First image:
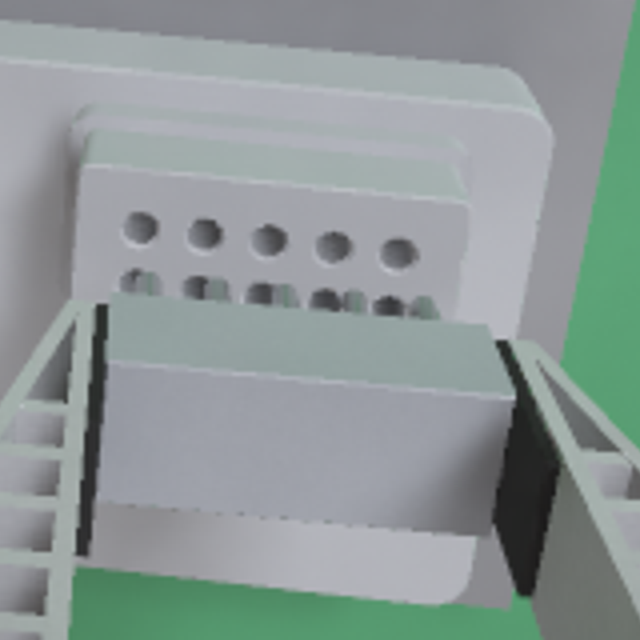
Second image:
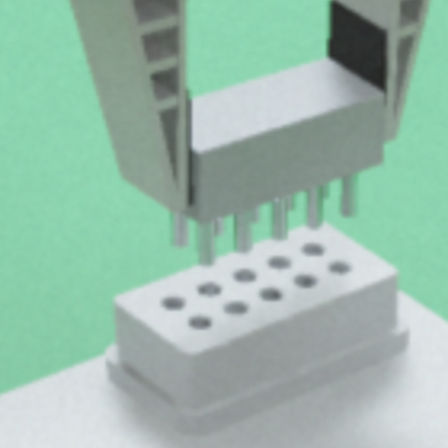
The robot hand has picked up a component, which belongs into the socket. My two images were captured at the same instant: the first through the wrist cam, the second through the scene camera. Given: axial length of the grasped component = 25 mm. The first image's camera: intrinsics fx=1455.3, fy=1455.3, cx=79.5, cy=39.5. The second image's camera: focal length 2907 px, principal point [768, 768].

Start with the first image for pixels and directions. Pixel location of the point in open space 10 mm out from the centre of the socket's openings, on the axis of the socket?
[268, 312]

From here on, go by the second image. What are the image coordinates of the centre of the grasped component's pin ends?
[265, 228]

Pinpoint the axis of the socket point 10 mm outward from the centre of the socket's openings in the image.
[256, 237]

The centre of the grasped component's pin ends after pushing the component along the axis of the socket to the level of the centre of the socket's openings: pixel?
[266, 283]

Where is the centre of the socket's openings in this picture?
[257, 285]

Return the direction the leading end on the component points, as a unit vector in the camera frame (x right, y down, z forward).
[-0.11, 0.77, 0.63]

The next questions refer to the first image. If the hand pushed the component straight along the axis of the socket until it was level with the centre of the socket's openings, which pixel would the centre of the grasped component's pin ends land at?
[276, 278]

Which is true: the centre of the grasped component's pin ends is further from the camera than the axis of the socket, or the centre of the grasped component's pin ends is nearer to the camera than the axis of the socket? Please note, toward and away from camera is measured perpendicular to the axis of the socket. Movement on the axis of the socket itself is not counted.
Further

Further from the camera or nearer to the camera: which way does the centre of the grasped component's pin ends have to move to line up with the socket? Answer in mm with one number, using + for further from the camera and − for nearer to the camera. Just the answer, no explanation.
-1.0

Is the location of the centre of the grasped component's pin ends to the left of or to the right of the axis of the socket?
Right

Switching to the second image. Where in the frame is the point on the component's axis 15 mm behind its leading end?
[265, 154]

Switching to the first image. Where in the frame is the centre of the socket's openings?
[264, 272]

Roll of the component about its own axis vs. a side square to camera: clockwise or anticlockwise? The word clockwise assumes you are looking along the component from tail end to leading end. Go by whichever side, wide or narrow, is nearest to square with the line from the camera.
Clockwise

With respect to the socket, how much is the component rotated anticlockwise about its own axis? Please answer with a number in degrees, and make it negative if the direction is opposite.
0

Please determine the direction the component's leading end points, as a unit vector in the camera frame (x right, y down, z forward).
[0.05, -0.33, 0.94]

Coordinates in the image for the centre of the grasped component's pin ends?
[281, 325]

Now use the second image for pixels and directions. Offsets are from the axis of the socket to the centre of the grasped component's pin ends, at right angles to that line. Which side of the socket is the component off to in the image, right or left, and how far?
Right, 1.6 mm

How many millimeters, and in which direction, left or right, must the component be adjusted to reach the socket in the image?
1.6 mm, left
